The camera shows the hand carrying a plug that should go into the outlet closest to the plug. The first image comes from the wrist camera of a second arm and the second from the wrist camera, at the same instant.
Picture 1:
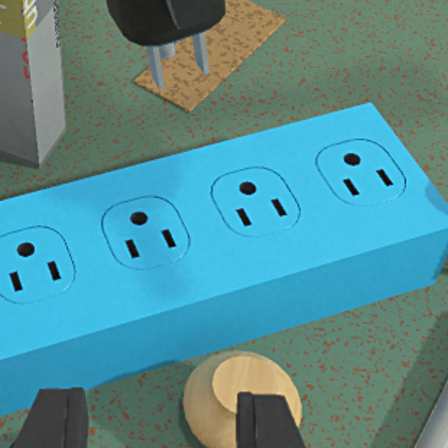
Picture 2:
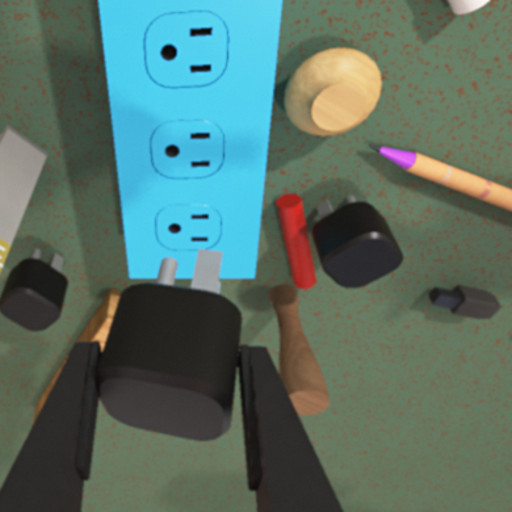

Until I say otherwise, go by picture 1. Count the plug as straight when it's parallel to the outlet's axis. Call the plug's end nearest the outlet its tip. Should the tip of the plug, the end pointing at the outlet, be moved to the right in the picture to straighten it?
No
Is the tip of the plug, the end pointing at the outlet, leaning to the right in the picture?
Yes
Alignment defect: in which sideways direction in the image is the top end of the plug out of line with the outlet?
Left
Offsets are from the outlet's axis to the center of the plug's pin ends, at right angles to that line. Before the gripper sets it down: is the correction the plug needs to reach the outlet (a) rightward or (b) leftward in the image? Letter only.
b
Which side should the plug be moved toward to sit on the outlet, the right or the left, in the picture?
left
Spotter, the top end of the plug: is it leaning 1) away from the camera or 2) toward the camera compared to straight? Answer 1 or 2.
1
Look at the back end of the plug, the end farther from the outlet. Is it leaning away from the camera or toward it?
Away
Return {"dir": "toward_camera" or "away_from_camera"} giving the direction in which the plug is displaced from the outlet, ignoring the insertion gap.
{"dir": "away_from_camera"}
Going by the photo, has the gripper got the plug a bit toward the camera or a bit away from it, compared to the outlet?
A bit away from the camera, 2.1 mm.
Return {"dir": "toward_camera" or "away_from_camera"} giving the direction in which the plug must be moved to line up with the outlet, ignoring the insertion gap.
{"dir": "toward_camera"}
